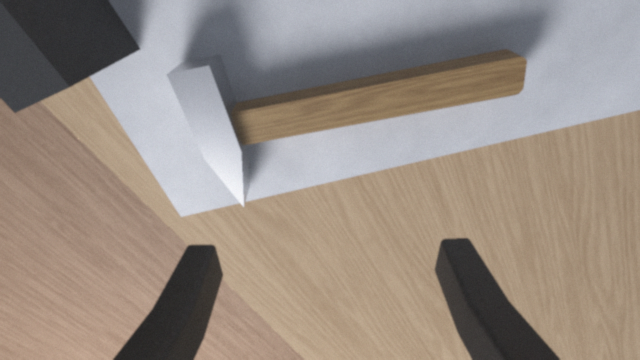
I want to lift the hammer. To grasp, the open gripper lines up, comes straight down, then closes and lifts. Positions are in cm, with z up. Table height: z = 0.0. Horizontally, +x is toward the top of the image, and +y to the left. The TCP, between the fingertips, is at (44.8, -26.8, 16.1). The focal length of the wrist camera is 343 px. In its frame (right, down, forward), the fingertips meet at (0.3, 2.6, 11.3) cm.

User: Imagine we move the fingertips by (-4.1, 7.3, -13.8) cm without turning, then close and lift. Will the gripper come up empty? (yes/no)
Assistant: no

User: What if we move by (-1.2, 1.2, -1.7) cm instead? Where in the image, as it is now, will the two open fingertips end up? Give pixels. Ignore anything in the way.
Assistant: (204, 251) and (388, 247)

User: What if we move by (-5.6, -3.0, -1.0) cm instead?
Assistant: (313, 331) and (475, 328)

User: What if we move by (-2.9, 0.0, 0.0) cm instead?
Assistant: (231, 314) and (422, 310)

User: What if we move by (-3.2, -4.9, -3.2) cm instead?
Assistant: (353, 258) and (510, 254)

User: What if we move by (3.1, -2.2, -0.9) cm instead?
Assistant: (284, 167) and (522, 160)

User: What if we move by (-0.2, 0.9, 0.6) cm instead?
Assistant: (188, 278) and (414, 273)

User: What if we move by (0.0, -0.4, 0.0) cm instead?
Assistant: (232, 261) and (450, 256)
